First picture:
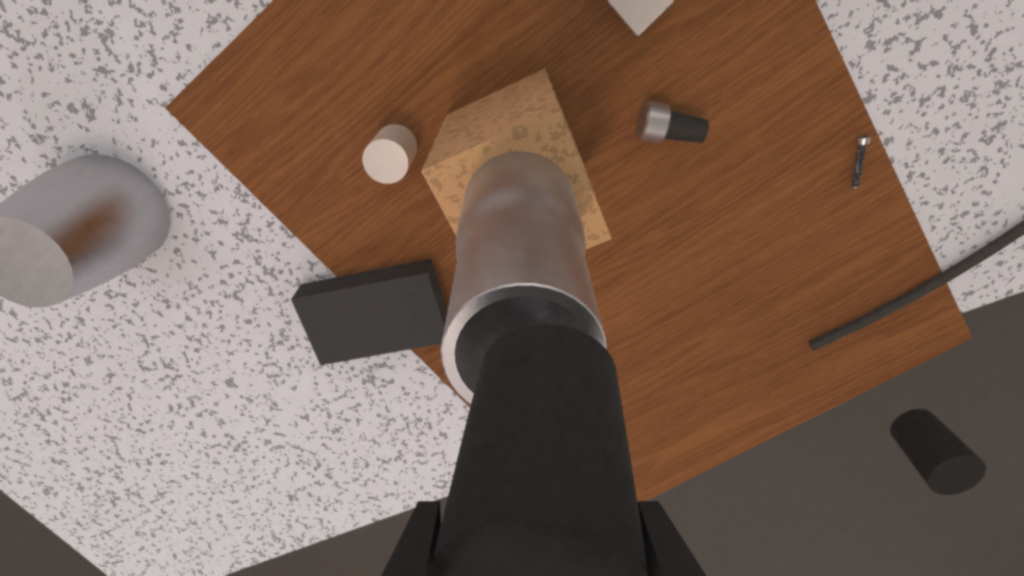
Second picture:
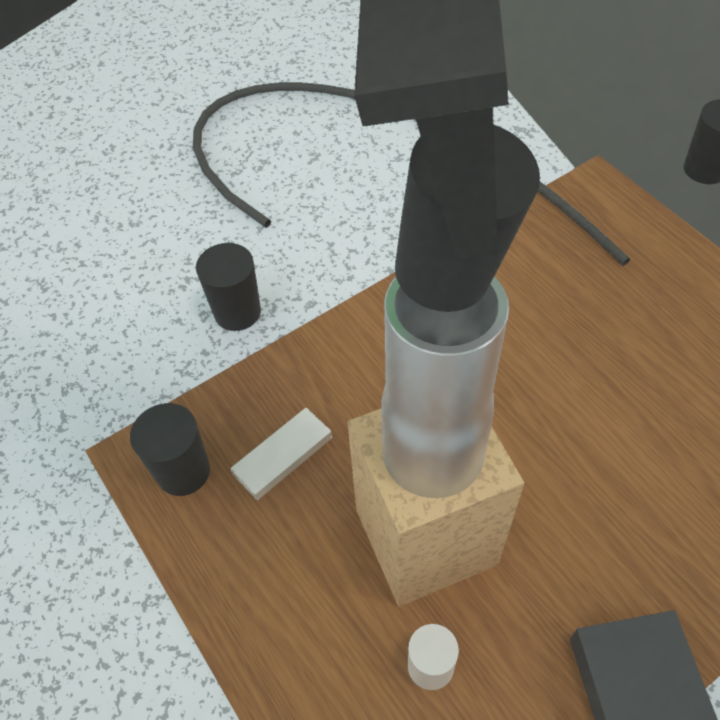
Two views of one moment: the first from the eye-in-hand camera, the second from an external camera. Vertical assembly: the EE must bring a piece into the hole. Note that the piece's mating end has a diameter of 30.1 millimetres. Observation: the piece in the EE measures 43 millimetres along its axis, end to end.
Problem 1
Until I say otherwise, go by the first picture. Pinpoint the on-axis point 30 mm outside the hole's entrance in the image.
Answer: (527, 455)

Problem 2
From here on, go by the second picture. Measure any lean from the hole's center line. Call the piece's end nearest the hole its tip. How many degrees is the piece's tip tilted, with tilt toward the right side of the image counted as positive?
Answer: -8°

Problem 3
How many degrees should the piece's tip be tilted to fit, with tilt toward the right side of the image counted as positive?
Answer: 8°

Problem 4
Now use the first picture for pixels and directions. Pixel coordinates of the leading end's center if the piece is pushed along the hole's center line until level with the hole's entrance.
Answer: (545, 351)

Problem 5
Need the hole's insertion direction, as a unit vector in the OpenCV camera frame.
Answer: [0.00, -0.47, 0.88]

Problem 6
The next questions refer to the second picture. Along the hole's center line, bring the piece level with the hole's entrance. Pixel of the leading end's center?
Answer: (441, 290)

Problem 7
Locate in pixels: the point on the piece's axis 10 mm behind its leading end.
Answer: (449, 250)

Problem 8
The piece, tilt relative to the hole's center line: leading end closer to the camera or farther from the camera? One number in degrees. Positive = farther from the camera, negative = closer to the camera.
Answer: 4

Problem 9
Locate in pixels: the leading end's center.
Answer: (442, 270)

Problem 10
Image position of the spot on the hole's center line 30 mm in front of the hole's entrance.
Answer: (452, 233)

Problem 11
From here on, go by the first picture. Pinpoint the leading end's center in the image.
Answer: (547, 376)

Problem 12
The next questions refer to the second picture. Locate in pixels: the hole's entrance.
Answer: (446, 303)

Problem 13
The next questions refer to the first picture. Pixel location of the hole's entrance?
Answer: (523, 356)

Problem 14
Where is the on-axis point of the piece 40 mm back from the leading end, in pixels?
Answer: (539, 564)

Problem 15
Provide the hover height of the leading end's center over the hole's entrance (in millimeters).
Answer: 9 mm

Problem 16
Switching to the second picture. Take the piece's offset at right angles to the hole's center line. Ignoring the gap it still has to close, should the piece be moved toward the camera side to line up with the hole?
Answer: Yes

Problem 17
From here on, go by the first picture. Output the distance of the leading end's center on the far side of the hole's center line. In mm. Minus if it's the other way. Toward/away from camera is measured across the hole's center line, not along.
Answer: -1
